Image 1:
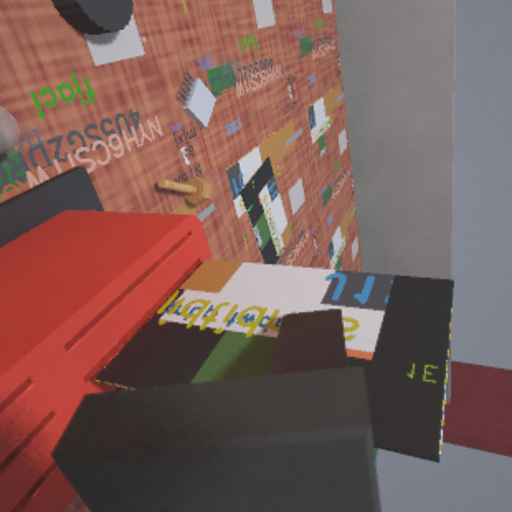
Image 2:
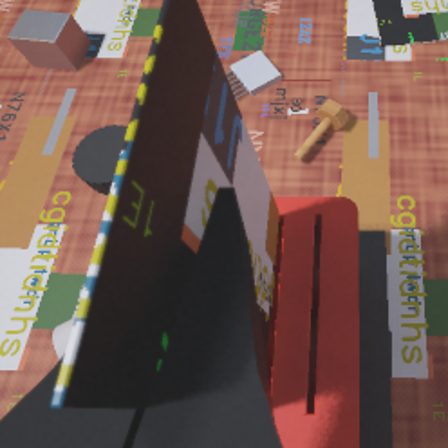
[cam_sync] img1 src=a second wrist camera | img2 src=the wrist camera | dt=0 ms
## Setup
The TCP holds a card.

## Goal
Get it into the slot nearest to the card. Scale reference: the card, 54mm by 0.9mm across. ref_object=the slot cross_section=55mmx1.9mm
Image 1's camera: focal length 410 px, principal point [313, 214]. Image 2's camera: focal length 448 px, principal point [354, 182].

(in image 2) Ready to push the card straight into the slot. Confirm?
Yes. It's lined up and straight, so slide it straight in.
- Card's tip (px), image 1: [159, 309]
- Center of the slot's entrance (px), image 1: [153, 309]
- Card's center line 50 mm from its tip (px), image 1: [308, 331]
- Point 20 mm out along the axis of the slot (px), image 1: [206, 317]
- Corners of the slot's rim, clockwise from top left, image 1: [199, 258], [201, 262], [88, 381], [85, 376]
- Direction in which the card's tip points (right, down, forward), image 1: [-0.93, -0.03, 0.36]
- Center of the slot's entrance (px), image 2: [273, 304]
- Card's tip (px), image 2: [270, 301]
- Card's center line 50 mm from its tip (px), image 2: [222, 240]
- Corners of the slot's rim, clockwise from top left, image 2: [277, 215], [283, 215], [268, 411], [261, 411]
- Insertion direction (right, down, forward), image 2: [0.01, 0.46, 0.89]
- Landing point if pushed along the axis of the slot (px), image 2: [272, 304]
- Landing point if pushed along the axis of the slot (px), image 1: [153, 308]
